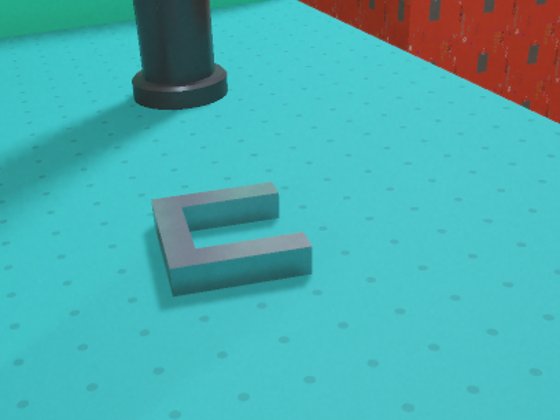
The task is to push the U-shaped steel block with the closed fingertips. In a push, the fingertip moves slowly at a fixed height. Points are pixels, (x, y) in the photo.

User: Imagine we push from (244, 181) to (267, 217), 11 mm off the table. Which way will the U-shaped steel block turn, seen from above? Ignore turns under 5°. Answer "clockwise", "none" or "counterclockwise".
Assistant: clockwise
